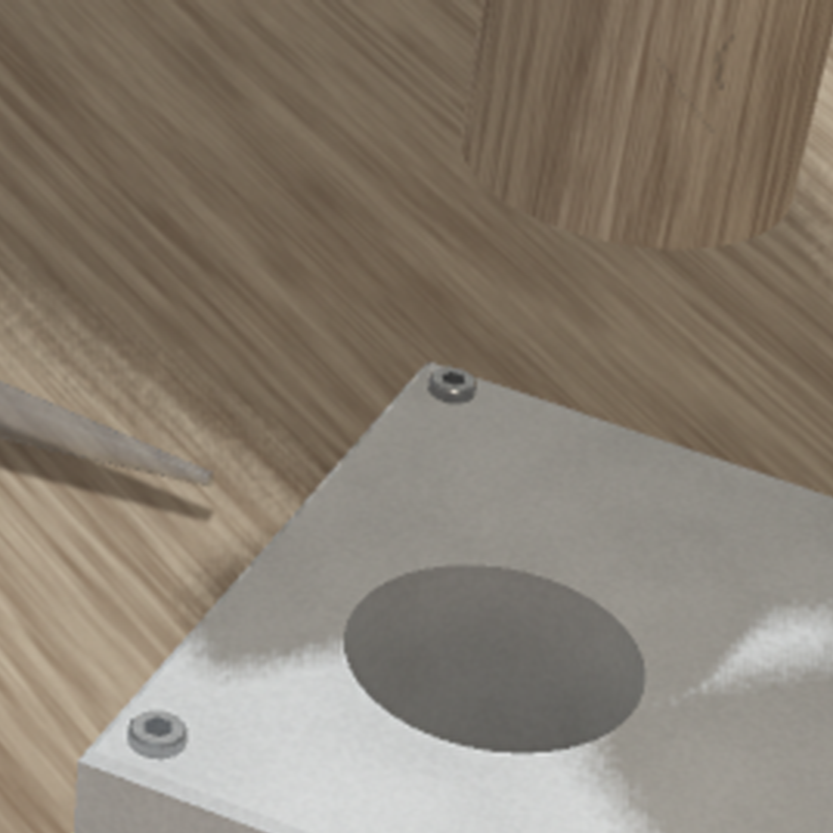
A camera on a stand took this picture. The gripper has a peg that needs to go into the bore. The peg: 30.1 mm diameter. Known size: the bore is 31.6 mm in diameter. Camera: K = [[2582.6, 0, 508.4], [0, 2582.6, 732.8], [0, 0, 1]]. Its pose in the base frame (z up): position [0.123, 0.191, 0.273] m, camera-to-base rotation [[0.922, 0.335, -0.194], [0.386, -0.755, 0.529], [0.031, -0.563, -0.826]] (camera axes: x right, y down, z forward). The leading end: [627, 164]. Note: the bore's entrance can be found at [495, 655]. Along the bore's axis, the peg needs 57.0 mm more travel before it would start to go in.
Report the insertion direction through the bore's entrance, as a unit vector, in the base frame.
[0.00, -0.31, -0.95]
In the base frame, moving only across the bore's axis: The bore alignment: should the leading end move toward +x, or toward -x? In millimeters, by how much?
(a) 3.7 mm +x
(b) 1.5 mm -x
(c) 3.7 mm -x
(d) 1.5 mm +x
c
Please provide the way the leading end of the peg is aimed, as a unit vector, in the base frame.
[0.00, -0.31, -0.95]
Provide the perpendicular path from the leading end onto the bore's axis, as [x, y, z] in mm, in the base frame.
[-3.7, -0.2, 0.1]
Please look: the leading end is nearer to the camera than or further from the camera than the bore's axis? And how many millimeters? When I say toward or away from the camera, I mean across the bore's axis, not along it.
0.7 mm nearer
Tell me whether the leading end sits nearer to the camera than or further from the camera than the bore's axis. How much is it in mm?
0.7 mm nearer
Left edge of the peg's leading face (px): [462, 133]
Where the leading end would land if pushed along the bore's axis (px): [529, 665]
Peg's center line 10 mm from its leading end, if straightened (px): [648, 60]
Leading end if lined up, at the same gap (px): [587, 153]
